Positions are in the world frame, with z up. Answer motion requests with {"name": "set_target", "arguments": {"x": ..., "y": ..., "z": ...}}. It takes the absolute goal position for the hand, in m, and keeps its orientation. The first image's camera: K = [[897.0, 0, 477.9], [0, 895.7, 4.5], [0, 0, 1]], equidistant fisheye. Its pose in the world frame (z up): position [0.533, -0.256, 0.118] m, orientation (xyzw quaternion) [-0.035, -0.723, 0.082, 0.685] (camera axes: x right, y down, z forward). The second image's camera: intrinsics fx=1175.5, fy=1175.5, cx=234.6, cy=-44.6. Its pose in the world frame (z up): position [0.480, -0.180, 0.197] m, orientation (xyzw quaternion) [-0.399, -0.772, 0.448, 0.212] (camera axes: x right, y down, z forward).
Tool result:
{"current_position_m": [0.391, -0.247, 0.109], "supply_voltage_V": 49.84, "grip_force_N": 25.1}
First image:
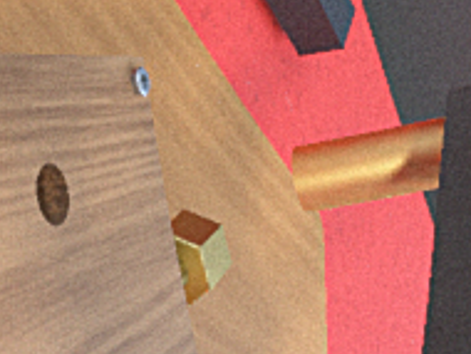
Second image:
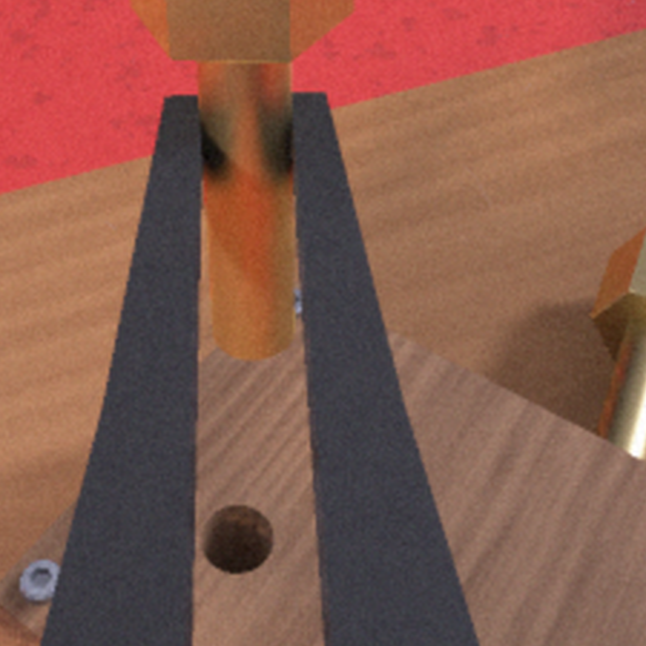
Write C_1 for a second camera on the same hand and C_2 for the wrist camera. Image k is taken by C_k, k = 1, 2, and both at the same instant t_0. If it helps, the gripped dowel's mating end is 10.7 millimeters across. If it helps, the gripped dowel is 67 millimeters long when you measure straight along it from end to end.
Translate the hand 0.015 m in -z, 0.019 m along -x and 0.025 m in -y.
{"name": "set_target", "arguments": {"x": 0.372, "y": -0.272, "z": 0.094}}
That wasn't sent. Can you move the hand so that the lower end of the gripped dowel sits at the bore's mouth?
{"name": "set_target", "arguments": {"x": 0.393, "y": -0.250, "z": 0.065}}
